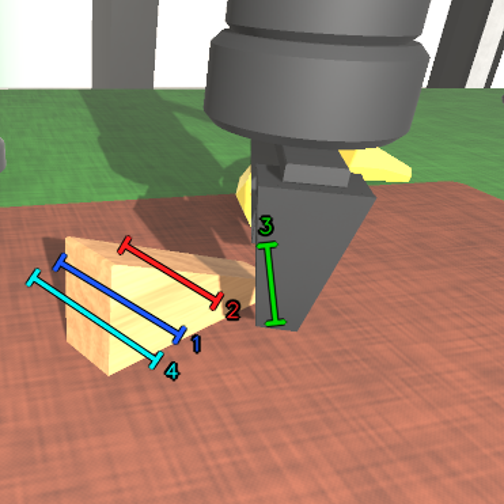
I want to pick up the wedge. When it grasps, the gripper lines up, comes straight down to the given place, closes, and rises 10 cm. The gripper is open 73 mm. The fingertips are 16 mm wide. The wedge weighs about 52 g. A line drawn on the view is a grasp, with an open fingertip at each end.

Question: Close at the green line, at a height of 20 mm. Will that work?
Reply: No
